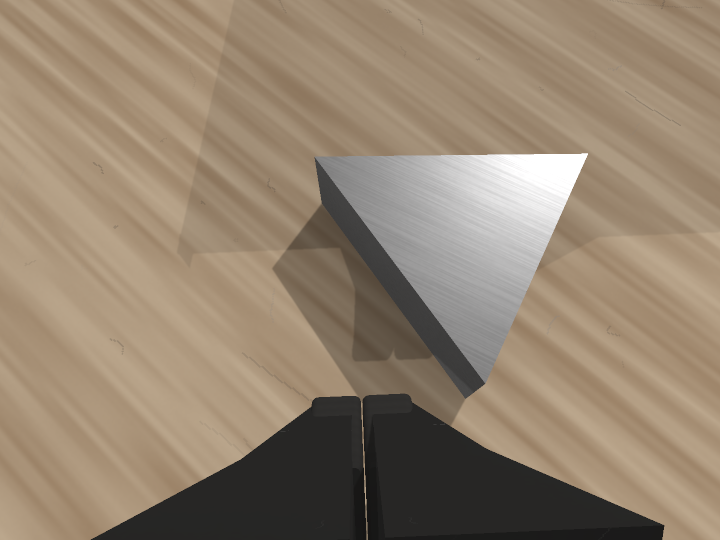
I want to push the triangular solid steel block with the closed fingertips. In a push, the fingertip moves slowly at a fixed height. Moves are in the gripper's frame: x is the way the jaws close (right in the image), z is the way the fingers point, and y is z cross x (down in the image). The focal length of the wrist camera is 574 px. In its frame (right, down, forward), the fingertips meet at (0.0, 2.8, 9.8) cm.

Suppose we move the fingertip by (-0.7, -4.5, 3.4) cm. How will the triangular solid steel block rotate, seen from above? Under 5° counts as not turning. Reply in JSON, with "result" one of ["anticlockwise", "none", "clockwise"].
{"result": "clockwise"}

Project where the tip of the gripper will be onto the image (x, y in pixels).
(315, 147)

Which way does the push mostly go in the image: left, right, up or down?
up

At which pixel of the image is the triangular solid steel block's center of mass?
(453, 244)

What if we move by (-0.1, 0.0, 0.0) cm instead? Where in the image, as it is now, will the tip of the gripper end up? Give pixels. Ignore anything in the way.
(356, 433)
